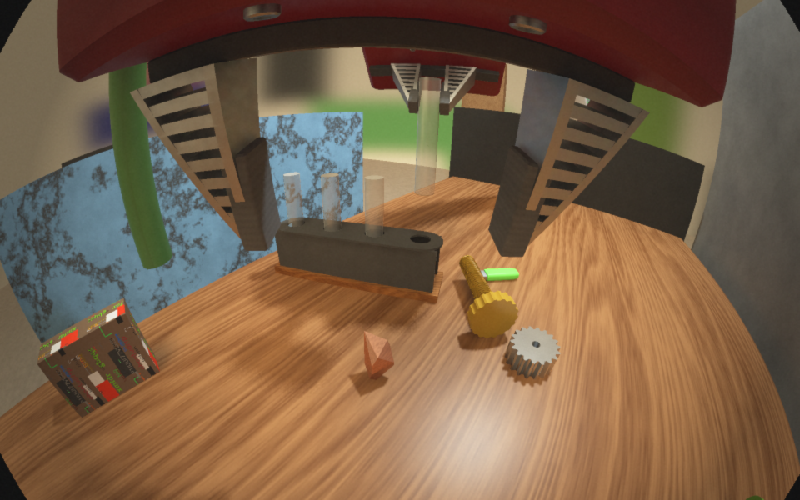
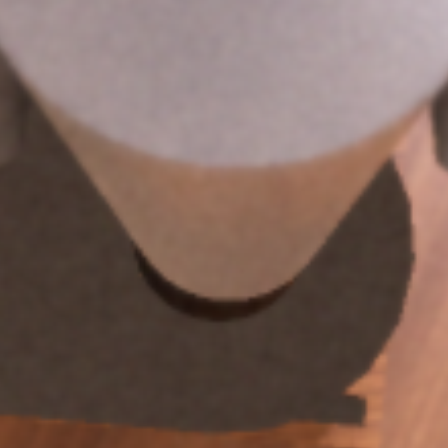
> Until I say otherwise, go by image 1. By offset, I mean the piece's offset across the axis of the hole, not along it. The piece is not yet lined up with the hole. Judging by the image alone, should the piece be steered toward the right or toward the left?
Toward the left

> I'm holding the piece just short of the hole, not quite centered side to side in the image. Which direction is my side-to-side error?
Rightward.

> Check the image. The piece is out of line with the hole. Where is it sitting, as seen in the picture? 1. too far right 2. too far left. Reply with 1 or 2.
1
